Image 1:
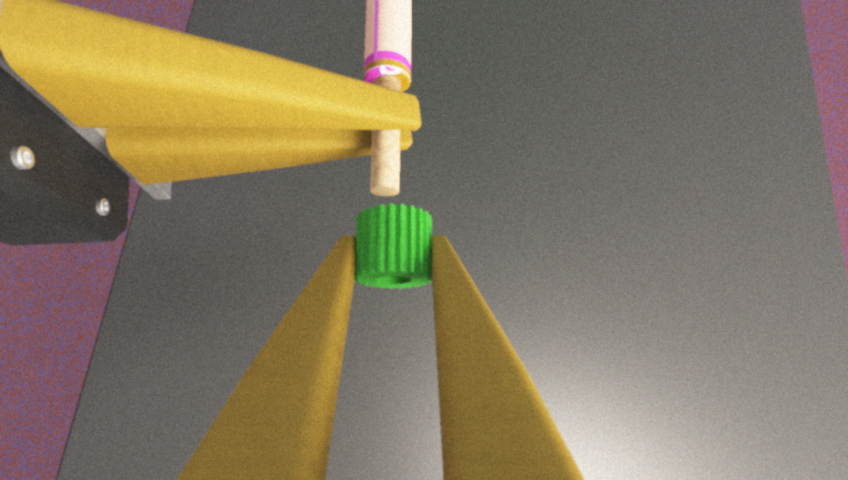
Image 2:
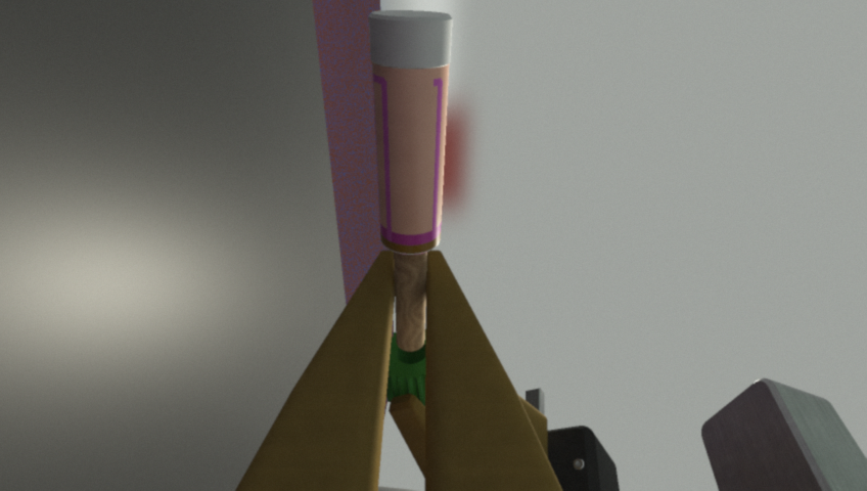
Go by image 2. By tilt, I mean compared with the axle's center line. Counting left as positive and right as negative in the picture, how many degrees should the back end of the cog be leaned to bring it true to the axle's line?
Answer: 6°

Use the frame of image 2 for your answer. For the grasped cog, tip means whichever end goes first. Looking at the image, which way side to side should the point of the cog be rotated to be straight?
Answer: Right

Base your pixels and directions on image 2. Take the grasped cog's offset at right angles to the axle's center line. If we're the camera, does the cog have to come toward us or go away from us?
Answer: toward us

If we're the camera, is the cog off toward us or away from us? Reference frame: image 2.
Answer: away from us
